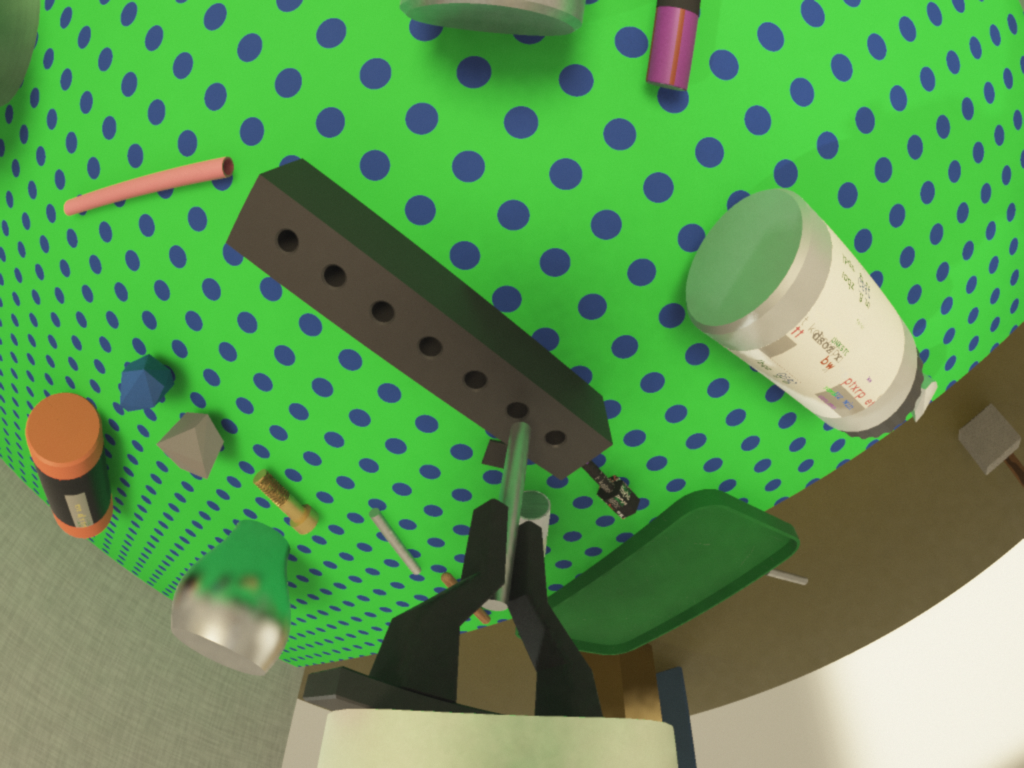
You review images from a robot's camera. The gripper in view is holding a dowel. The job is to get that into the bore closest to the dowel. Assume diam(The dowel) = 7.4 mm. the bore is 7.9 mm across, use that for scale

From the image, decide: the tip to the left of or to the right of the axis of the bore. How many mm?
right, 1.5 mm
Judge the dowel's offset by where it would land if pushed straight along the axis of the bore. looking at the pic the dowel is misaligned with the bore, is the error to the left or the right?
to the right
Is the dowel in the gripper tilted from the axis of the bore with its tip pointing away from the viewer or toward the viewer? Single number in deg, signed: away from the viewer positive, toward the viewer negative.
-2
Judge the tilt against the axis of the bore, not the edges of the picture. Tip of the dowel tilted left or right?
Right
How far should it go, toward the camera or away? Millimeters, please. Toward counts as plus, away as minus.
+1.0 mm
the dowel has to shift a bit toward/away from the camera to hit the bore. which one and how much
toward, 1.0 mm
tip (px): (521, 429)
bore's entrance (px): (517, 411)
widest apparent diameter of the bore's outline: 21 px
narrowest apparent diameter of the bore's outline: 16 px
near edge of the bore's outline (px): (517, 403)
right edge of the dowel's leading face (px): (531, 430)
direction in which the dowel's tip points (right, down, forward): [0.12, -0.61, 0.78]
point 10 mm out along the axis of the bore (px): (516, 429)
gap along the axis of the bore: 8.7 mm
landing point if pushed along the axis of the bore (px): (521, 413)
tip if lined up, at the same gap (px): (516, 427)
